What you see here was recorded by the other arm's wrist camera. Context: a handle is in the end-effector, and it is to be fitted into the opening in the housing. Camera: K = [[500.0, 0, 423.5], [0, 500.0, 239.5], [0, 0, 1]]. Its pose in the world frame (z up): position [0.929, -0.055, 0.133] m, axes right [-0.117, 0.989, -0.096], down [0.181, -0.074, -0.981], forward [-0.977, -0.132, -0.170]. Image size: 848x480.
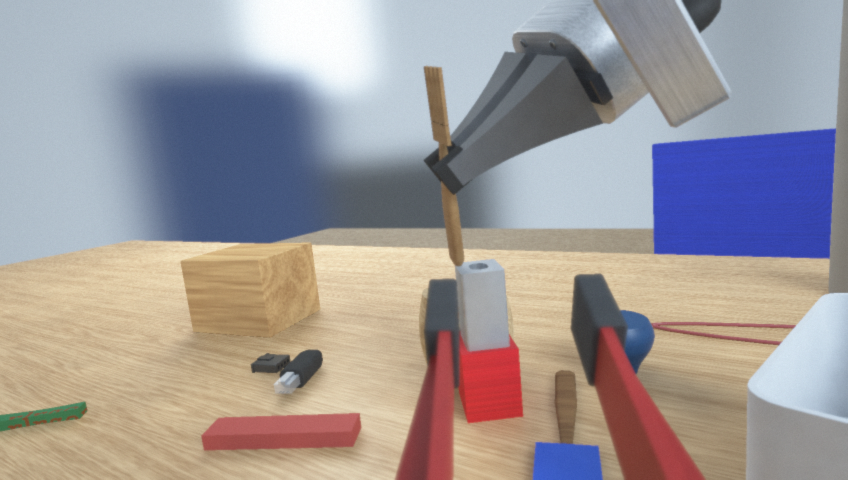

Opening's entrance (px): x=478, y=266
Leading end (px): x=457, y=263
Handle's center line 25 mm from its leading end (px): x=452, y=224
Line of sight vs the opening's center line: 77 degrees
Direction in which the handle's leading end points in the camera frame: [0.14, 0.90, 0.41]
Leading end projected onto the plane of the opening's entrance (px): x=458, y=266
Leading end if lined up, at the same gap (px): x=478, y=263
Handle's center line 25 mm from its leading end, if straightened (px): x=454, y=221
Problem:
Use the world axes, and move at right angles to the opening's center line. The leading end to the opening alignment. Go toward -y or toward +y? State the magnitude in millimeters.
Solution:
+y, 12 mm
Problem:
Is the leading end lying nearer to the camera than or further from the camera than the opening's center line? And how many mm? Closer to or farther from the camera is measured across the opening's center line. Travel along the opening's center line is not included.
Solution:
Hard to tell from this view: probably between 5 mm nearer and 6 mm further. A closer look or another angle would help.
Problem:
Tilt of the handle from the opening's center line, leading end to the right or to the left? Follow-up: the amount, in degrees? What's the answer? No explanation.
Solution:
Right, 2 degrees
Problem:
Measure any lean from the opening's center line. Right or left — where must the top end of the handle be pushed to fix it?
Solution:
It must be pushed to the right.
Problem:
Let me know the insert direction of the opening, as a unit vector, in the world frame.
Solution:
[0.00, 0.00, -1.00]
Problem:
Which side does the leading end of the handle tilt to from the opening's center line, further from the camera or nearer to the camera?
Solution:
Further
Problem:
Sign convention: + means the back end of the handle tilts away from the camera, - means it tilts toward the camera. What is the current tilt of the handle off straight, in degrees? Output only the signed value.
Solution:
-15
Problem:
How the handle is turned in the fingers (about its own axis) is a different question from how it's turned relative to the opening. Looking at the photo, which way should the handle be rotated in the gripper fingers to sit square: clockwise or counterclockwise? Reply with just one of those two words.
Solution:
clockwise
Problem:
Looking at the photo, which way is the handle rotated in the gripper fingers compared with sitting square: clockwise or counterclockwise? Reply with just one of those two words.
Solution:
counterclockwise
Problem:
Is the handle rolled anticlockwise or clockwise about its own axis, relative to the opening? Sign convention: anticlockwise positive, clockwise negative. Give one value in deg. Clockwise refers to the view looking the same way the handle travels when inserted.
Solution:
17
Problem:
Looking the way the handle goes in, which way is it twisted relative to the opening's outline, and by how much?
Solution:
Counterclockwise, 17°
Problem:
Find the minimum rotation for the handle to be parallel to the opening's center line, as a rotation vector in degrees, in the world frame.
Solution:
[-1, -15, 0]
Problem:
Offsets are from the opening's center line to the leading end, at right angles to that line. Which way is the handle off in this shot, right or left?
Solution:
It's off to the left.
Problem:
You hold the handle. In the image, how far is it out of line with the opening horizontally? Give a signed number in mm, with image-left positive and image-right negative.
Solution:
+12 mm
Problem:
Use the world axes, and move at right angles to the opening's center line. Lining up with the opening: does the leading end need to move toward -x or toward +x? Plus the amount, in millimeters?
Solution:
Unclear from this view: somewhere between 7 mm -x and 4 mm +x. A closer look or another angle would help.
